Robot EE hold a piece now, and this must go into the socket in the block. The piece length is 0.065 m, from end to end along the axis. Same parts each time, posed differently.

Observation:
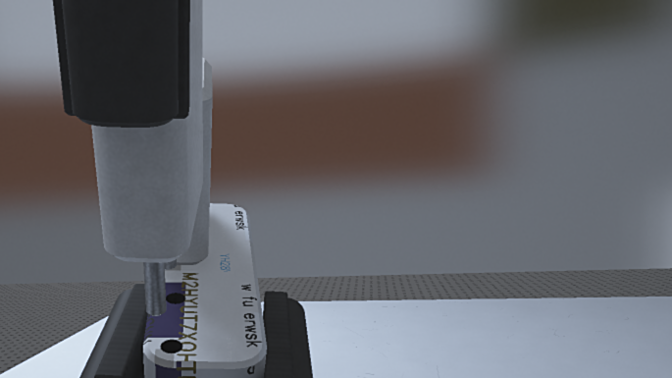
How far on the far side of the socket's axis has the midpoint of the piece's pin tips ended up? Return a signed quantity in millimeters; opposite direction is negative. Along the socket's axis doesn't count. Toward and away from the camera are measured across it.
+1.6

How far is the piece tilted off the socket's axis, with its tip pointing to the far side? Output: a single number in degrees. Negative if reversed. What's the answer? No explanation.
0.0

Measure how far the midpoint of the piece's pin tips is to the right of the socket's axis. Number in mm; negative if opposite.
-2.5

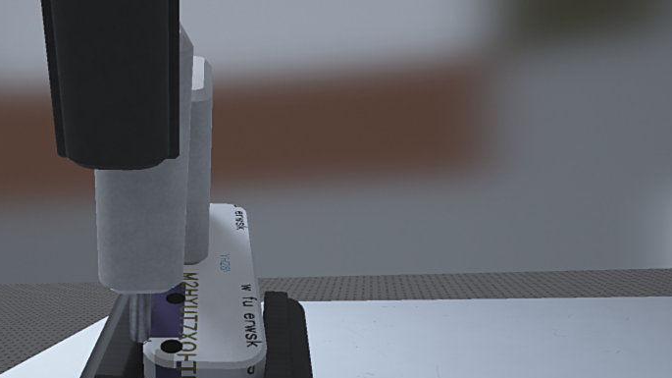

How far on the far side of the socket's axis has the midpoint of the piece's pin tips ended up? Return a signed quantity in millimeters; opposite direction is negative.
+1.1

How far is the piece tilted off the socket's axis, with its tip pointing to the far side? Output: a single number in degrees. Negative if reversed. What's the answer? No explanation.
0.0

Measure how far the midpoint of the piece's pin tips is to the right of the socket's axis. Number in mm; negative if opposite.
-8.1

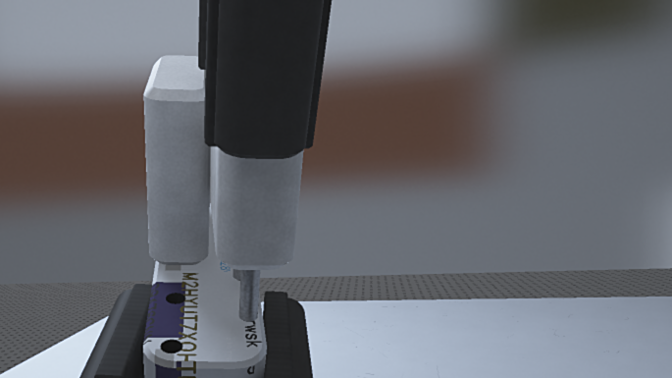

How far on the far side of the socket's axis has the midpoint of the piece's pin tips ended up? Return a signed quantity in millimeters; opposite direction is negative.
+7.9

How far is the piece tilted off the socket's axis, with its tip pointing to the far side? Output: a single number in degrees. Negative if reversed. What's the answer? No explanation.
-2.5

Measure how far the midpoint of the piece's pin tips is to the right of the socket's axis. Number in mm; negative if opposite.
+16.9

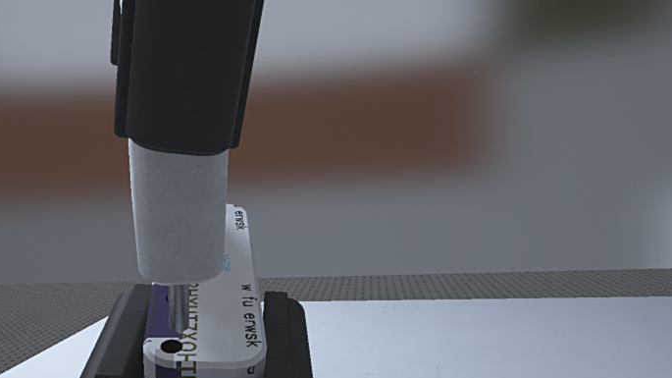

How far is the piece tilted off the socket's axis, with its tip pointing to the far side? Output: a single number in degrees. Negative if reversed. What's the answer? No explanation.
+2.4

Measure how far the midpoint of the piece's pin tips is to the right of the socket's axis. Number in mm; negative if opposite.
+0.3

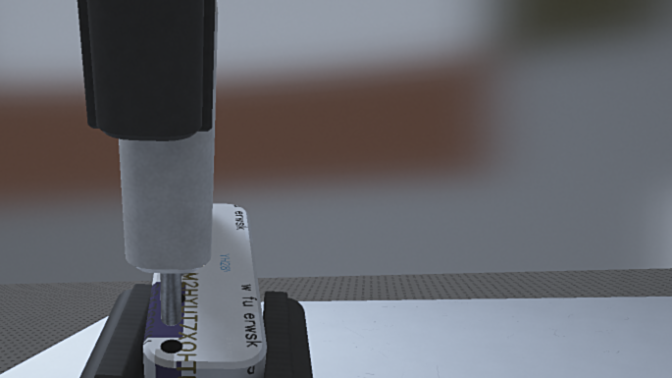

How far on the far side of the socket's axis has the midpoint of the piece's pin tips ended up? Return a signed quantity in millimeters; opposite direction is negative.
0.0

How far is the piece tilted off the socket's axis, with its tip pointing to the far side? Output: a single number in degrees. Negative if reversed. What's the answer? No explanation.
0.0

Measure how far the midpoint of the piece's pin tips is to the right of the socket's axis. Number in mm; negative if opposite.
0.0

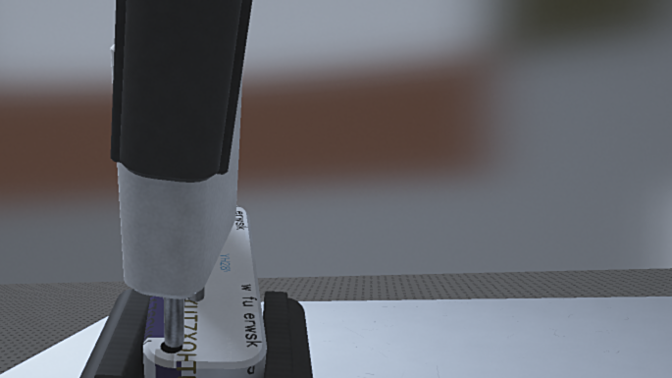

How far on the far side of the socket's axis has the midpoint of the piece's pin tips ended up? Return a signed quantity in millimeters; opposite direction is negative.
0.0

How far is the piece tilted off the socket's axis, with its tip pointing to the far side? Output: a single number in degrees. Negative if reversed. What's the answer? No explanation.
-1.4

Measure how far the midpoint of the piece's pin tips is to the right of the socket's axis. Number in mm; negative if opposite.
+2.8

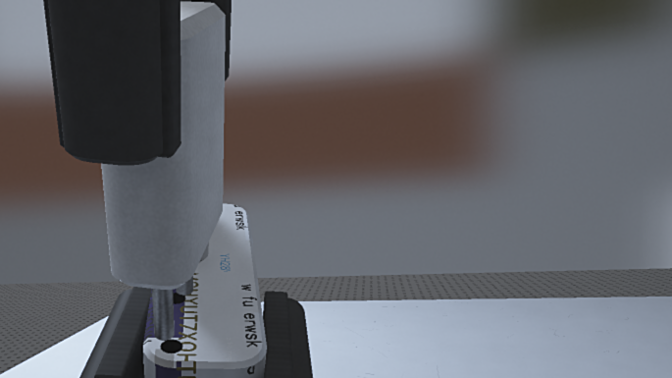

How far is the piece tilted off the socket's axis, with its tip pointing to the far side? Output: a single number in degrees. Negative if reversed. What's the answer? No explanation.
-2.0

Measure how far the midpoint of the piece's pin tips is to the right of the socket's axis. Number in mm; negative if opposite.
+0.4

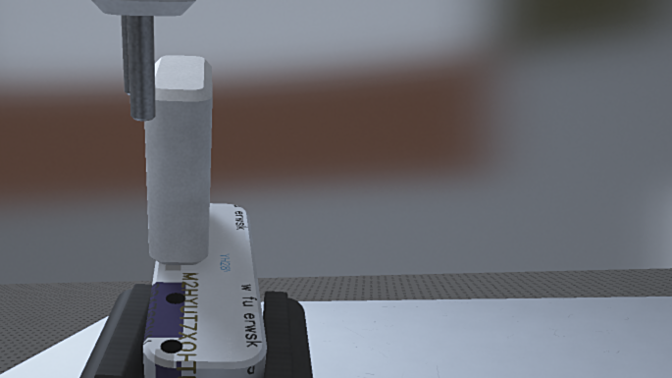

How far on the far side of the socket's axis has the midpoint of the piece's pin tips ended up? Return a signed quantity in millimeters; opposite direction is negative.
-0.5

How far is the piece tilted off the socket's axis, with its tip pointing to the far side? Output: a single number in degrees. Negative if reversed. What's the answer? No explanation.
-2.3

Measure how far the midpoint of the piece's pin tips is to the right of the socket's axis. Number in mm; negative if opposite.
-6.2
